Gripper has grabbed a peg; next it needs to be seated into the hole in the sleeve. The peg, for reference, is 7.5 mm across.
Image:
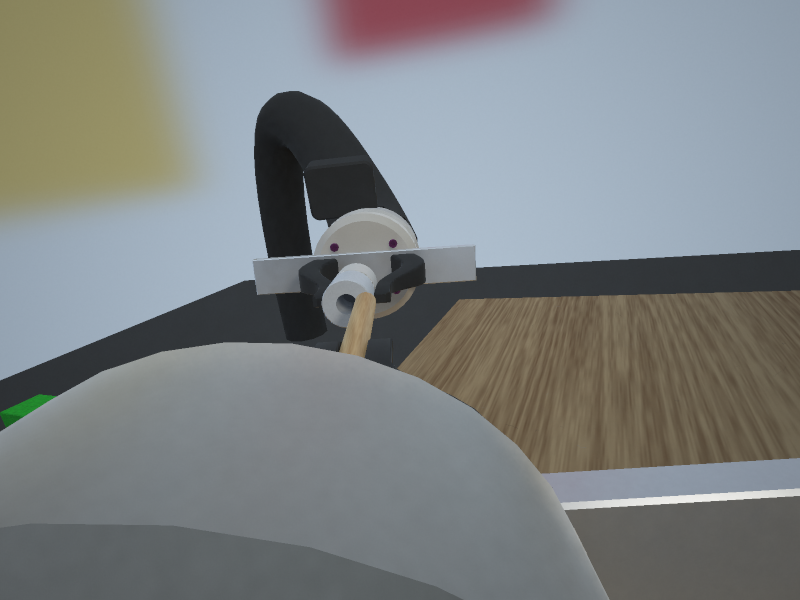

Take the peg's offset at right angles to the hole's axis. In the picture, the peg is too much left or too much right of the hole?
Too much right
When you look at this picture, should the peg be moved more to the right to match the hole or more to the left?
left
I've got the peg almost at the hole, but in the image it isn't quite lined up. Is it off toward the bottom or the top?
top
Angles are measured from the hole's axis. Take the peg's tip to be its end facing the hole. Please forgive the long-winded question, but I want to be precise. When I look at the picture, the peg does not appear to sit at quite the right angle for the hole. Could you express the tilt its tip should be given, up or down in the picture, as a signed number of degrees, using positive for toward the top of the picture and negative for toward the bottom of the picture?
-5°
